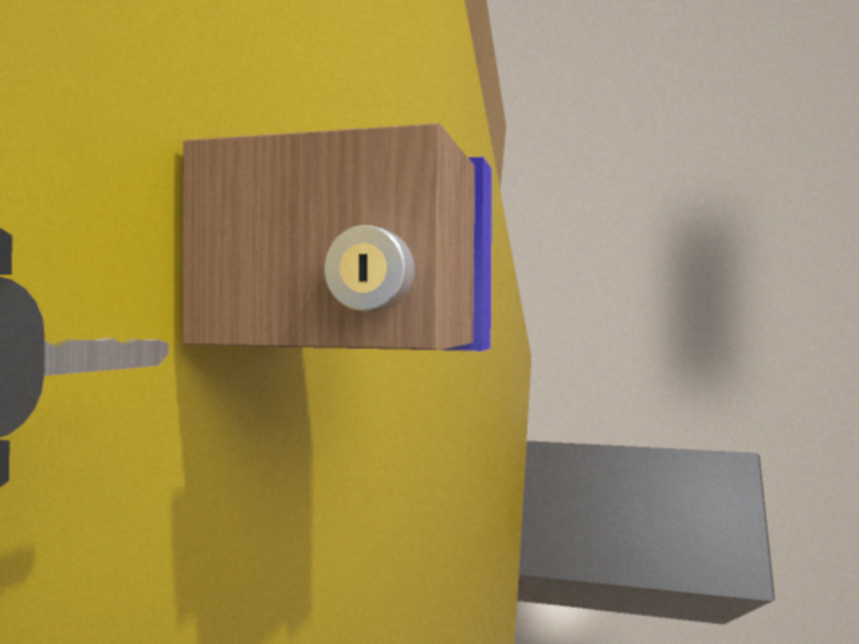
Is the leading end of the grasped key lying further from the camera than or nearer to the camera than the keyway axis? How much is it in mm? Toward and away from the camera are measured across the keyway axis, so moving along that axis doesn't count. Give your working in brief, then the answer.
Tip at (164, 348), keyway at (363, 267)
Gap along the axis ≈ 43.4 mm
Pushed straight in, it lands at (266, 340)
Its miss has a component of 93.8 px further from the camera
Scale that way ≈ 3.5 px/mm
Offset = 93.8 / 3.5 = 26.8 mm
Final answer: 26.8 mm further
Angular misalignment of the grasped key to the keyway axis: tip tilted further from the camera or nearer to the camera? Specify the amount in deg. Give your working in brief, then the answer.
Tip at (164, 348)
30 mm back along its center line: (44, 354)
If it were straight, that would be at (47, 357)
The difference has a component of 3.2 px further from the camera
At about 5.09 px/mm, that's 3.2 / 5.09 = 0.6 mm
Its back end leans asin(0.6 / 30) = 1° that way, so its tip points nearer to the camera
Final answer: 1° nearer
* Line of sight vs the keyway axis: 20°
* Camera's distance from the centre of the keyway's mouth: 17.3 cm
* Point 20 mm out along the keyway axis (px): (333, 261)
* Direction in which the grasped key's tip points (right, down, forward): [0.27, 0.01, 0.96]
